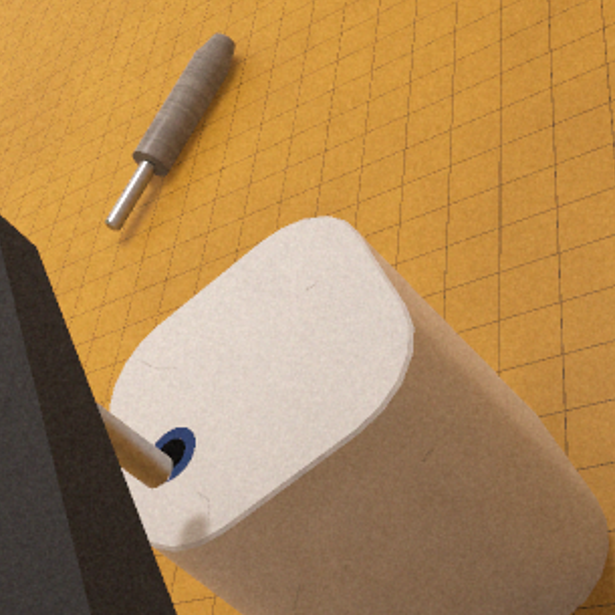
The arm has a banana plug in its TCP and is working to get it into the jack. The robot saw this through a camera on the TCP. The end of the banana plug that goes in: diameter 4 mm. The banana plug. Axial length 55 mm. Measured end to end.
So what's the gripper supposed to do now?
Move the banana plug 2 mm up in the image and 9 mm farther from the camera. Then push it straight in.
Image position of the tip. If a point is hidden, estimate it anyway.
(162, 474)
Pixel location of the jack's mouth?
(170, 454)
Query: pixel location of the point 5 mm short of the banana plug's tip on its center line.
(131, 451)
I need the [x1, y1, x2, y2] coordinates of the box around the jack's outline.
[156, 438, 185, 471]
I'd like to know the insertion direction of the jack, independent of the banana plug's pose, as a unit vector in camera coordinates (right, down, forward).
[0.69, 0.61, 0.40]
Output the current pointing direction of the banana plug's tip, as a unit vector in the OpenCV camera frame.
[0.71, 0.59, 0.39]
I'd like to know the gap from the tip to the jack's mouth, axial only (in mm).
6
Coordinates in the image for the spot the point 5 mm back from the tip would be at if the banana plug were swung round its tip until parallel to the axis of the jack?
(132, 450)
